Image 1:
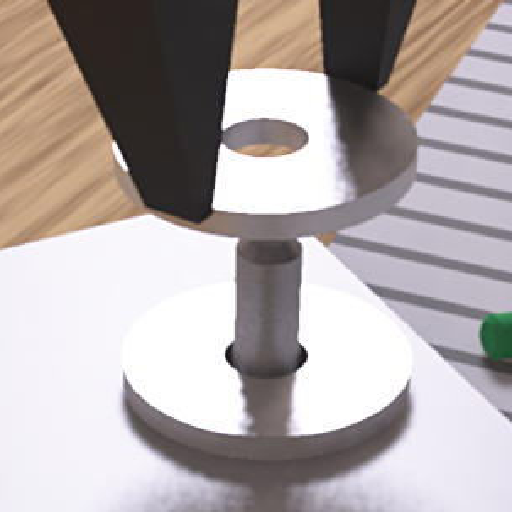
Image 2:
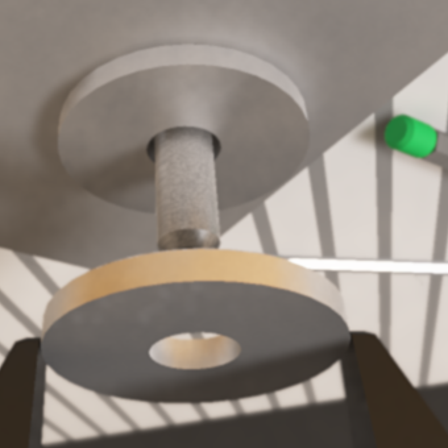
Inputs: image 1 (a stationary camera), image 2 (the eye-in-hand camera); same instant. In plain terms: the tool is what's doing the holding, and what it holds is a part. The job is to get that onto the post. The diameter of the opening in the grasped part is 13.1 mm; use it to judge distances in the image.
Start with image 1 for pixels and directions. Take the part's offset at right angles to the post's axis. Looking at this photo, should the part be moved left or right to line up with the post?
It should be moved right.

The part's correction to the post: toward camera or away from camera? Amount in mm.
Toward camera, 1 mm.

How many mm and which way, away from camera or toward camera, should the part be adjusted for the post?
1 mm toward the camera.
